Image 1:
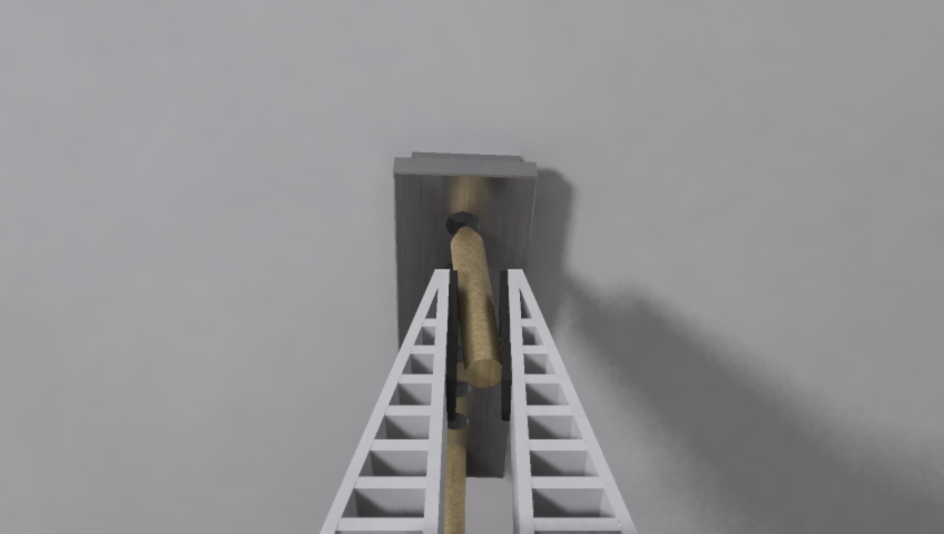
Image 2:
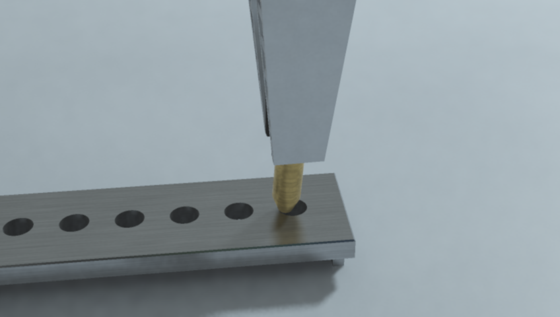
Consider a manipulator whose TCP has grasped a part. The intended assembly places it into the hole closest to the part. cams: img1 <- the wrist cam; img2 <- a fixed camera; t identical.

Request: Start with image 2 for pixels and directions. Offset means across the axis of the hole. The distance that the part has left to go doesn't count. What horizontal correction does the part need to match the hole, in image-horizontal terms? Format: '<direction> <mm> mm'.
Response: right 2.0 mm

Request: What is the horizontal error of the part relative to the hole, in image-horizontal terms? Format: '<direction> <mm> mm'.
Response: left 2.0 mm

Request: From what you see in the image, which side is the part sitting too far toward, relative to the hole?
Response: The left

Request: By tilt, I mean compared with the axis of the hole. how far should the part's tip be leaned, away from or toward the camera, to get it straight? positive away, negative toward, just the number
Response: -4°

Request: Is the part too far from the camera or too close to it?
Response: Too close to the camera, by 0.9 mm.

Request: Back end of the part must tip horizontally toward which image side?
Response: Left

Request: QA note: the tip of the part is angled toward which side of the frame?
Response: Left
